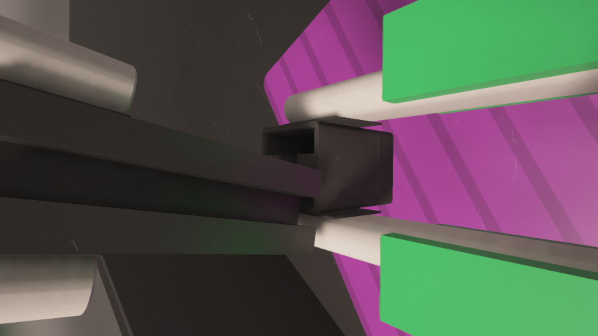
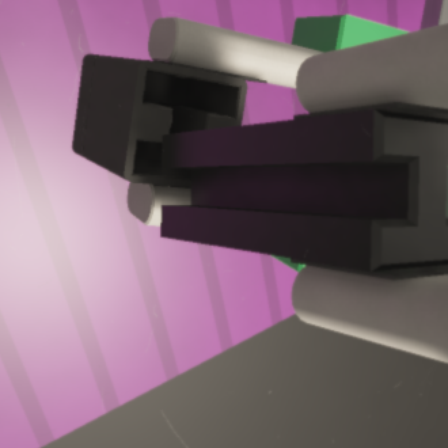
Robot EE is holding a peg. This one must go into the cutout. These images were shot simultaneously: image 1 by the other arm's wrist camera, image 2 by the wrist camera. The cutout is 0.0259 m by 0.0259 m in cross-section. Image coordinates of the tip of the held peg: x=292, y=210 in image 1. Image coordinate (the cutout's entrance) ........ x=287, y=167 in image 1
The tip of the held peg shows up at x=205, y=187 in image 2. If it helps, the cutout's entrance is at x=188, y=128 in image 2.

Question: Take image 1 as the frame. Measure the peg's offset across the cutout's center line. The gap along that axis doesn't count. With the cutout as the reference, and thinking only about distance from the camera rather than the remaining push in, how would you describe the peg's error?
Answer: Closer to the camera than the target
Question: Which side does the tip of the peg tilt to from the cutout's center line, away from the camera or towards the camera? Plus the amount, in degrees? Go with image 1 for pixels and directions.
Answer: away, 2°
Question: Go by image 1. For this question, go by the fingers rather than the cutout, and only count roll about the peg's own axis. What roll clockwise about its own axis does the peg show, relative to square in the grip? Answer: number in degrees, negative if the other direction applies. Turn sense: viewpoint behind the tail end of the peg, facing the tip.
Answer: 0
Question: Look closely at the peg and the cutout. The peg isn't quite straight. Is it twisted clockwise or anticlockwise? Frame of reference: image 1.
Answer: anticlockwise
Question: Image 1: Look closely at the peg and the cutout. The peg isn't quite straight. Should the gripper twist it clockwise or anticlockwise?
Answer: clockwise
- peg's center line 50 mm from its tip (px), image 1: x=136, y=188
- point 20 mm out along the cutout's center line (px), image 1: x=239, y=166
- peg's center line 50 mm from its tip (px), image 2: x=321, y=189
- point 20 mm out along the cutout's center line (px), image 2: x=224, y=139
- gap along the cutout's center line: 3 mm
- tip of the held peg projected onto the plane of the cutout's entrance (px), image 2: x=200, y=185
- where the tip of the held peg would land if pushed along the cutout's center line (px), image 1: x=297, y=209
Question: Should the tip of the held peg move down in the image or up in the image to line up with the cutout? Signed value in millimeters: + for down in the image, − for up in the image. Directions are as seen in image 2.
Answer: -13
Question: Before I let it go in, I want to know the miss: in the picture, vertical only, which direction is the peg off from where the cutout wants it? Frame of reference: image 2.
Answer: Down
